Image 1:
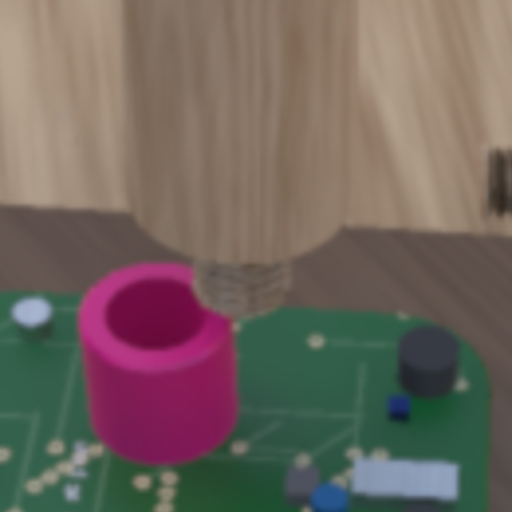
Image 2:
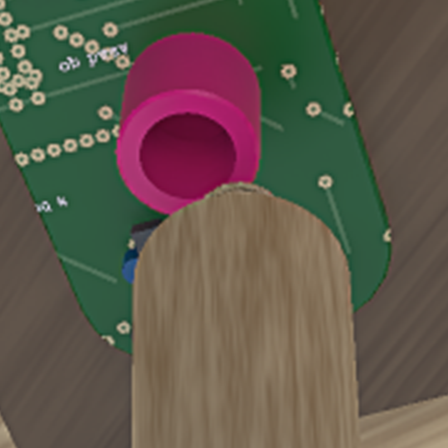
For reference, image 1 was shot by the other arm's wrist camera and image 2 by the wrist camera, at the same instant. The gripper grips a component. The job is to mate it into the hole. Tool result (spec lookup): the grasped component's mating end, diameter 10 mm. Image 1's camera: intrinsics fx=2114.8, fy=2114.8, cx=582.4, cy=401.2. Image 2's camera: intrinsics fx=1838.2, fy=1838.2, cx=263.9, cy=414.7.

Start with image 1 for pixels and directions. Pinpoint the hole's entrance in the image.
[156, 313]
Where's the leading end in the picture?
[241, 286]
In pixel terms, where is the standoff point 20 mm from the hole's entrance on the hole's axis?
[143, 166]
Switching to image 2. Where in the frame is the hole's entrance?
[187, 156]
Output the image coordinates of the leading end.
[240, 219]
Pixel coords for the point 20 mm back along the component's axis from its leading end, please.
[242, 320]
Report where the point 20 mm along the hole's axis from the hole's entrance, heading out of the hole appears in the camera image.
[181, 250]
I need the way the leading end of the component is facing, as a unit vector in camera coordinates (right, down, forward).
[-0.02, -0.60, 0.80]
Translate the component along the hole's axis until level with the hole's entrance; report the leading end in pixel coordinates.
[240, 213]
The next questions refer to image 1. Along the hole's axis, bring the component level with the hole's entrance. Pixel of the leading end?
[242, 295]
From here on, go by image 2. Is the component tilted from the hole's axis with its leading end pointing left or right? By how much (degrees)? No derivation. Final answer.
1° left
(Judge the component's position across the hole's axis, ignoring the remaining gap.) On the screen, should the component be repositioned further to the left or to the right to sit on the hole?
It should be repositioned further to the left.
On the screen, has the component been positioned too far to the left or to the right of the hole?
It has been positioned too far to the right.
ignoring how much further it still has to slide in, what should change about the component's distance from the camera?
make it closer
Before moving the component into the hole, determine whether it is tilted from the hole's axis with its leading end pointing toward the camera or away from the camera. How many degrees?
1° toward
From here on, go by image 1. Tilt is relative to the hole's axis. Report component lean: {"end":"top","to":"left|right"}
{"end":"top","to":"right"}
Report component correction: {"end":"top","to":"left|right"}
{"end":"top","to":"left"}
